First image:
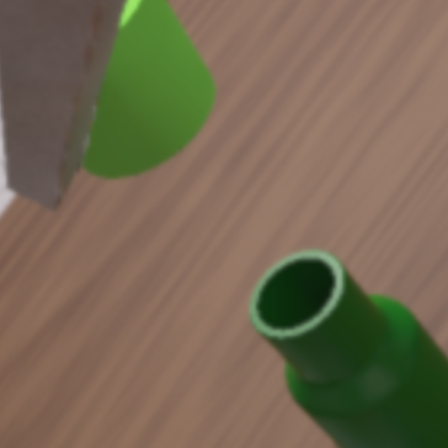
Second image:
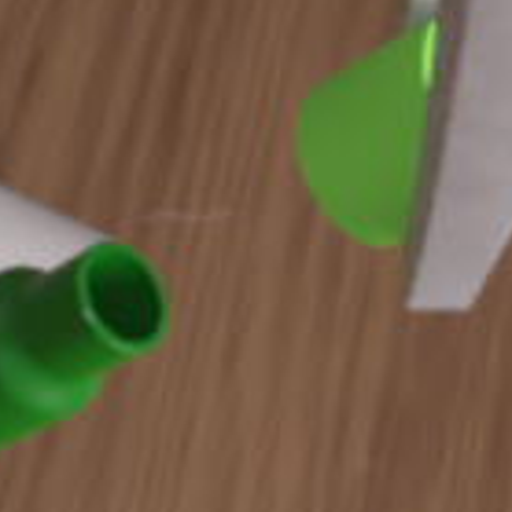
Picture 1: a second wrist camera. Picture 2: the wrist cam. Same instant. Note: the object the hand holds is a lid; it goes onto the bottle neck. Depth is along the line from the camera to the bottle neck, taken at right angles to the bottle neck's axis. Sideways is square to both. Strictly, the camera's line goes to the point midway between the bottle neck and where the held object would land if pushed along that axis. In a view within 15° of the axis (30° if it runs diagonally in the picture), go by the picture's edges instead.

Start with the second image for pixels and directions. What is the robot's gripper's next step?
Swing the lid's rear end 6.1° to the far side, pivoting on its leading end. Shift the lid 0.6 mm toward the bottom of the picture. Then push it straight on.
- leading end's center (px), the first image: (145,120)
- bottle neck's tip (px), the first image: (295,293)
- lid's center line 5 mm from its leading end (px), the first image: (121,85)
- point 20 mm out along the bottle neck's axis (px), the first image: (205,191)
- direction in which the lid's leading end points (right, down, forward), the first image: [0.55, 0.53, 0.65]
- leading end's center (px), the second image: (359,163)
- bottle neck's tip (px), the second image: (124,296)
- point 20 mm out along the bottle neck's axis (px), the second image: (264,221)
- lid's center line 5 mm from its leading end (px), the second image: (401,142)
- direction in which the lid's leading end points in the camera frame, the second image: [-0.64, 0.17, 0.75]
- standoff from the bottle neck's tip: 32.4 mm
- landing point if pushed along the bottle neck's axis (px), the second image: (119,292)
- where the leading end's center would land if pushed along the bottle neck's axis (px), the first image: (299,295)
